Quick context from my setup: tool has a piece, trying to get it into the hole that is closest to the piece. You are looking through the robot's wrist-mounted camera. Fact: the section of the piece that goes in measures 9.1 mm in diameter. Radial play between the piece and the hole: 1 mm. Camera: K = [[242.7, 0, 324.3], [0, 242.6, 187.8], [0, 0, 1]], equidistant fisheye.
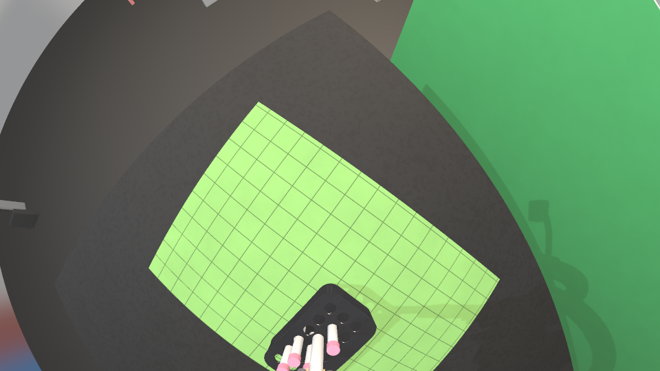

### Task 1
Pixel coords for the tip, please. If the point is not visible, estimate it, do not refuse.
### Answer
(318, 338)

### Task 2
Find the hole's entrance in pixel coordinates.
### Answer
(319, 319)

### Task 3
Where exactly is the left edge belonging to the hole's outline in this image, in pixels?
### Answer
(313, 319)

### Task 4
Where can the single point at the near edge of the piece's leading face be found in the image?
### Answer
(318, 334)

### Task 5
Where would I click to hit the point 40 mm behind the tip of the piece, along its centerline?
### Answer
(316, 365)

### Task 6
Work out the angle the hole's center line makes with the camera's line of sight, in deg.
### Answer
25°

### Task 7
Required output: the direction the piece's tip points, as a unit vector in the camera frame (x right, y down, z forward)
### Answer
[0.01, 0.11, 0.99]

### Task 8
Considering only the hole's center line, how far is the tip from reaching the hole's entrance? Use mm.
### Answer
39.4 mm

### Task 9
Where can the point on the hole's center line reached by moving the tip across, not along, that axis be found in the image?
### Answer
(318, 339)

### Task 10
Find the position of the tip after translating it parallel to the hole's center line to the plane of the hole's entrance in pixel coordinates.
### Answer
(319, 319)

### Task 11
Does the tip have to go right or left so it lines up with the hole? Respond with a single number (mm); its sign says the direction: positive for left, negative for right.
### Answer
0.0
